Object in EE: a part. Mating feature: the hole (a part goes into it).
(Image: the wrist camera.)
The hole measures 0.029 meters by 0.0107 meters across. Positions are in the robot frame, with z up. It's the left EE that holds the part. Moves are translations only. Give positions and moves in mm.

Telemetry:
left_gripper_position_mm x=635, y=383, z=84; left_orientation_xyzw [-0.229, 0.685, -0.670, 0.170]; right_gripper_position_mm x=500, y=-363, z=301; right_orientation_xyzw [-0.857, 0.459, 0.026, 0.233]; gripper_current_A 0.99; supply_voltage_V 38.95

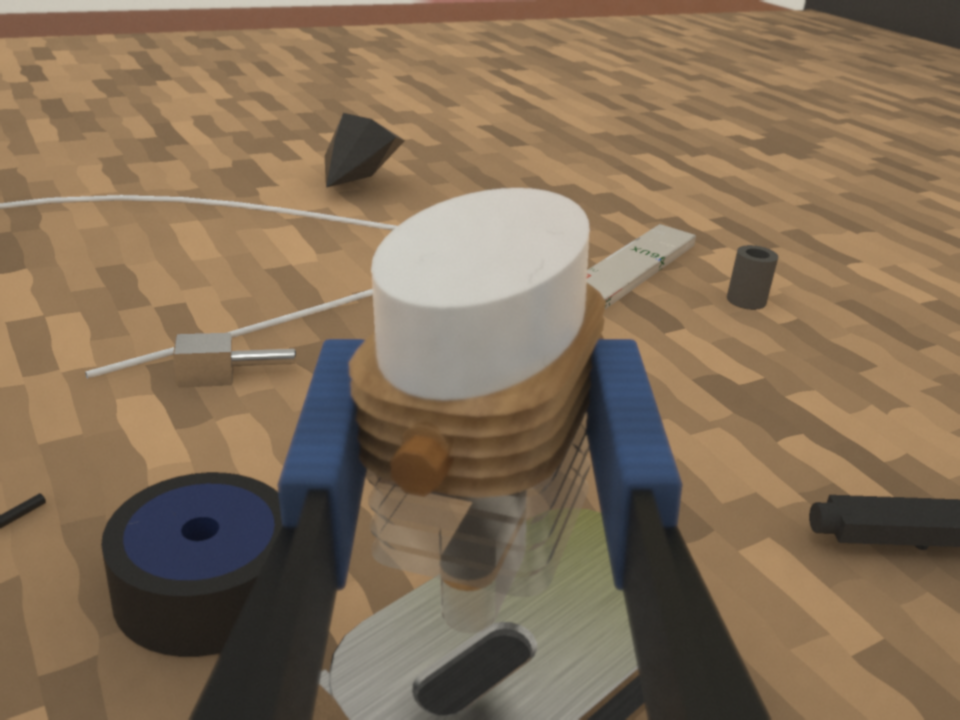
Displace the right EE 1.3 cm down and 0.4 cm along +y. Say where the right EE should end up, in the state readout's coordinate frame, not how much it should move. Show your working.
Now at x=500, y=-363, z=301
Move by x=0, y=4, z=-13
x: 500 + 0 = 500
y: -363 + 4 = -359
z: 301 - 13 = 288
So: x=500, y=-359, z=288
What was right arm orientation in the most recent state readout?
[-0.857, 0.459, 0.026, 0.233]
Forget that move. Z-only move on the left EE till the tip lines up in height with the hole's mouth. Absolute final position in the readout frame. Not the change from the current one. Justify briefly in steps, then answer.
Now at x=635, y=383, z=84
Move by x=0, y=0, z=-23
x: 635 + 0 = 635
y: 383 + 0 = 383
z: 84 - 23 = 61
So: x=635, y=383, z=61
